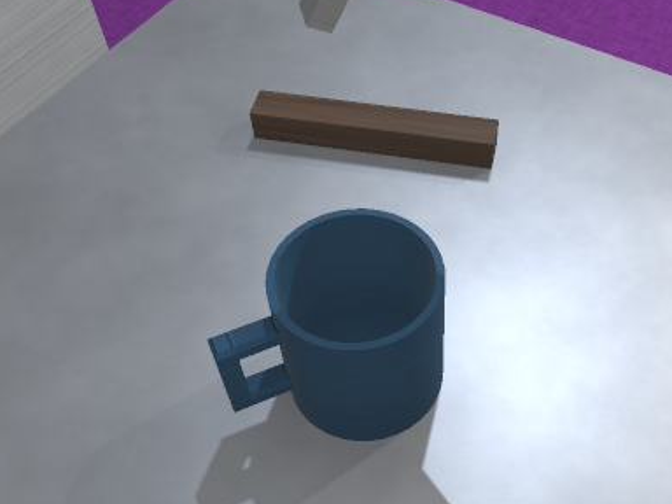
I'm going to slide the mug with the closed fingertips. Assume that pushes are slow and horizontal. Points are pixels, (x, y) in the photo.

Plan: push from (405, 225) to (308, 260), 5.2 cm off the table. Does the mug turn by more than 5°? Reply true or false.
true

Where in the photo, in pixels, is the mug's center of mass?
(349, 339)

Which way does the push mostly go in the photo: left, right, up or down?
left
